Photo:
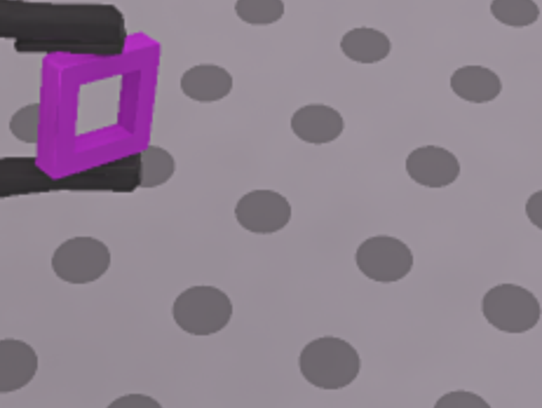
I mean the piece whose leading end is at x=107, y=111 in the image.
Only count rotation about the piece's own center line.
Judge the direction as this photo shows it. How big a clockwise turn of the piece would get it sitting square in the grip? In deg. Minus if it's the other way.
-15
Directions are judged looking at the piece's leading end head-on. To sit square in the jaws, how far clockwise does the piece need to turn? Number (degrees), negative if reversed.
-15
